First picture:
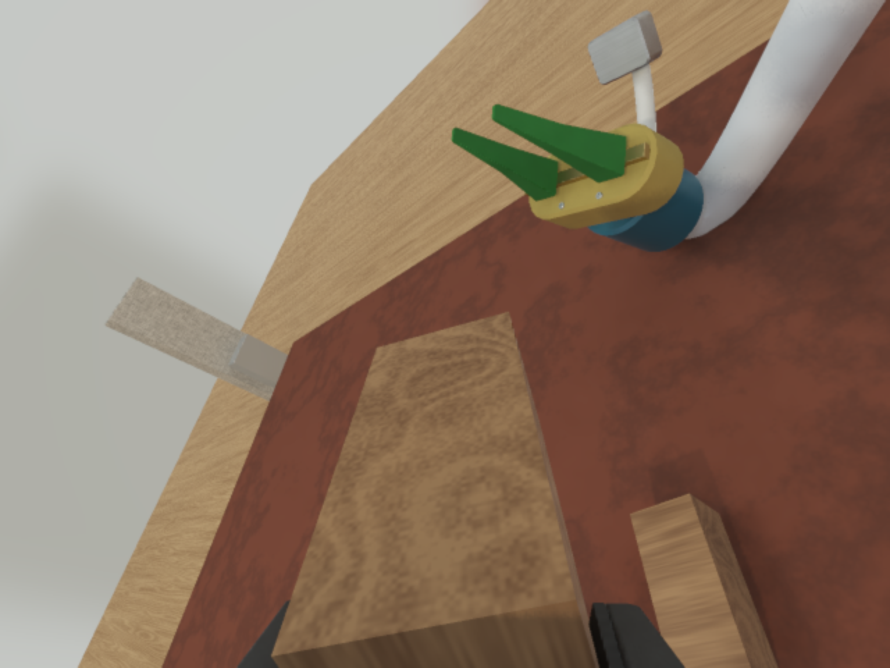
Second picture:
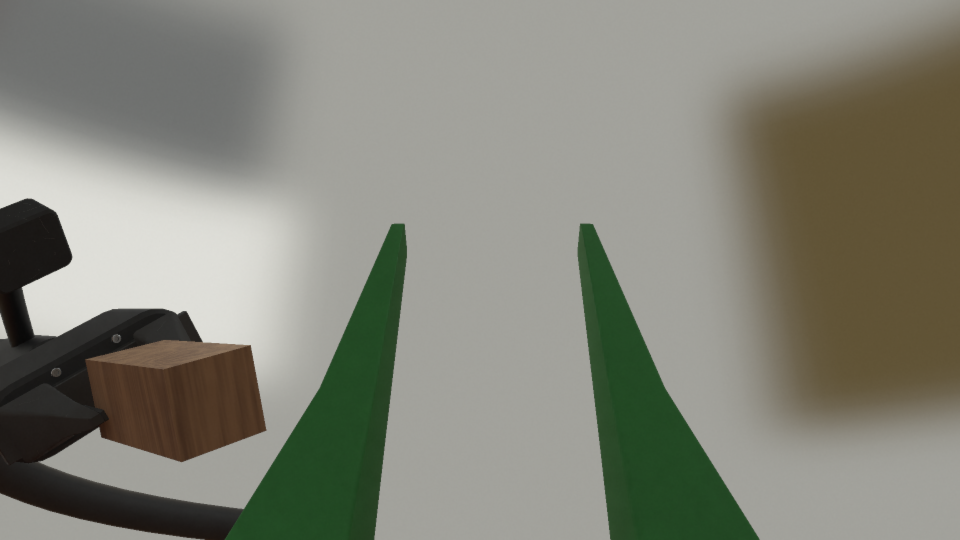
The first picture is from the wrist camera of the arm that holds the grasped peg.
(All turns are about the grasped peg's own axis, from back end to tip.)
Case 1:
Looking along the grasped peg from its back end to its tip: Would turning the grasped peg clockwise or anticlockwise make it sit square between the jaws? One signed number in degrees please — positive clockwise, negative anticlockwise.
17
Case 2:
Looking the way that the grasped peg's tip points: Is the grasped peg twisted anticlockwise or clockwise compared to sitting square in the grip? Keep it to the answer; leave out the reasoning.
Anticlockwise
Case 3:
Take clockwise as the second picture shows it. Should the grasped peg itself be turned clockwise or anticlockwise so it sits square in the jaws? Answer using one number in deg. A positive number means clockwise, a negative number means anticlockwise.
-17
